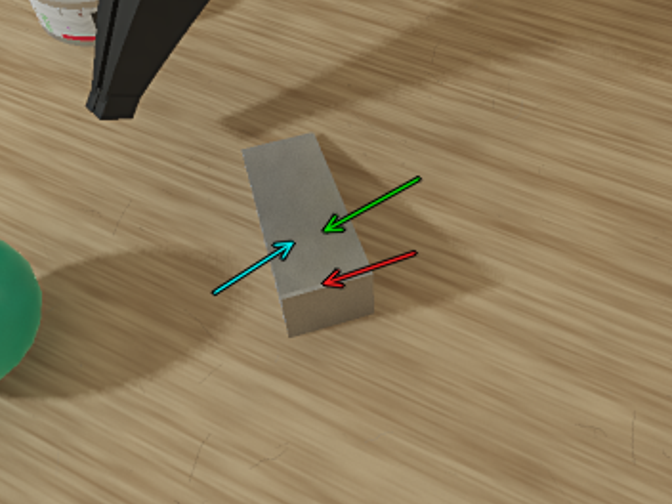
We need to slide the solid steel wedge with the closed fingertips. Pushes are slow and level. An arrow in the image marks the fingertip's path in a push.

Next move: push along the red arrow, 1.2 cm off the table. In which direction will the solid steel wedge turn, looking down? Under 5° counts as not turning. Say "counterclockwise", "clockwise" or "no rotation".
clockwise
